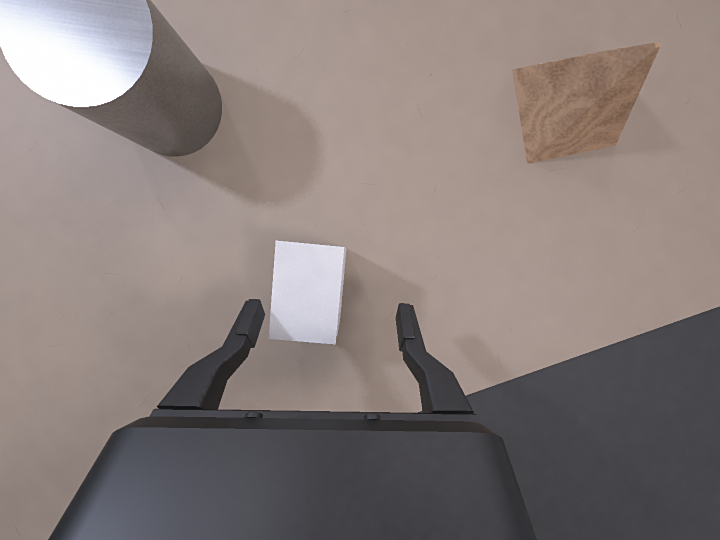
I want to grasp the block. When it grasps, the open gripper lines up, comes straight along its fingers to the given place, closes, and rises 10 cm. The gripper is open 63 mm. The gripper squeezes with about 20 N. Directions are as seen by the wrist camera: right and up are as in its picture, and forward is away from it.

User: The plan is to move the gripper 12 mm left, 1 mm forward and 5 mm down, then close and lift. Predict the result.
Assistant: It's held firmly, and lifts cleanly.

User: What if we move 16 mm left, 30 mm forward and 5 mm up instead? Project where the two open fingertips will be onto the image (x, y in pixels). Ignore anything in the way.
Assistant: [254, 291] and [361, 294]

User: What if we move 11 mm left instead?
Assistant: [239, 306] and [373, 310]

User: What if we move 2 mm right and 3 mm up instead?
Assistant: [268, 300] and [401, 304]

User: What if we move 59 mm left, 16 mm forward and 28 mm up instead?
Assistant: [162, 249] and [282, 253]
